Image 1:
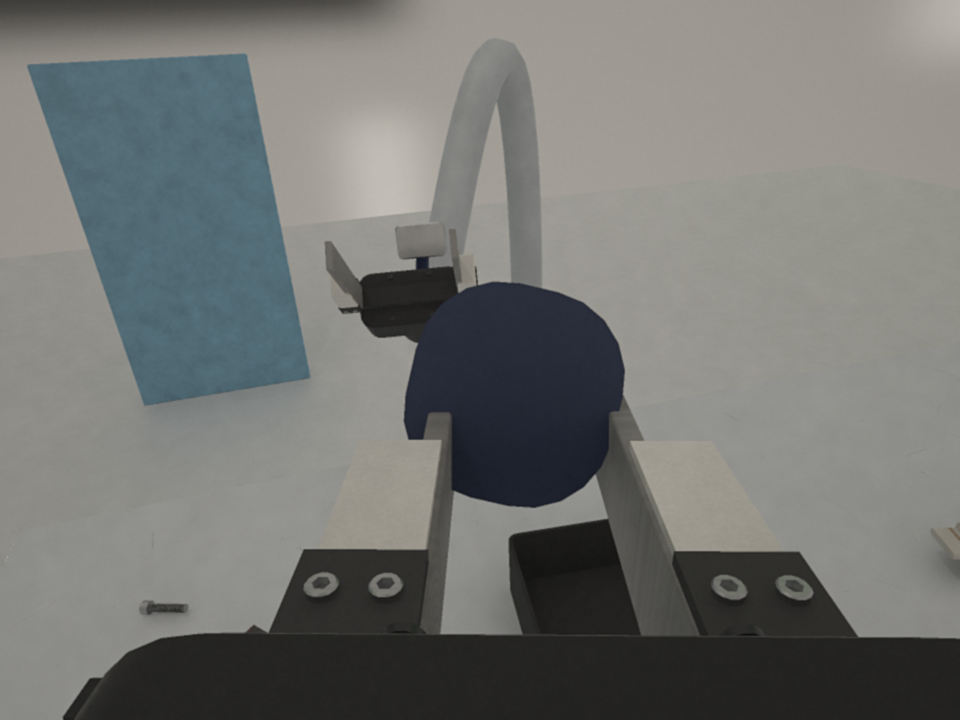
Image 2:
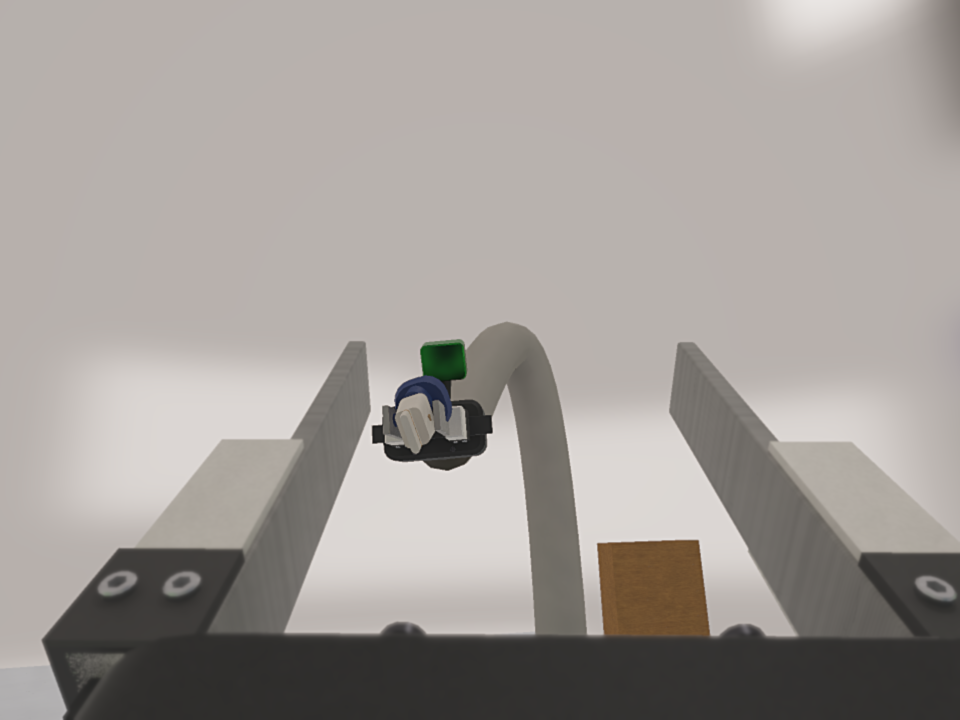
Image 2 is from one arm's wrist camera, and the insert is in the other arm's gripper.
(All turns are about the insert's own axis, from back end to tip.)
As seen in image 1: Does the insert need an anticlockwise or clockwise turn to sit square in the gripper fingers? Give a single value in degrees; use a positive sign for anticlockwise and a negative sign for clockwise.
+13

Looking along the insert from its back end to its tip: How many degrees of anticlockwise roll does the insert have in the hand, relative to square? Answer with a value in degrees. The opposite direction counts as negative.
-13

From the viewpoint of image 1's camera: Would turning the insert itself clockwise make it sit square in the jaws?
no
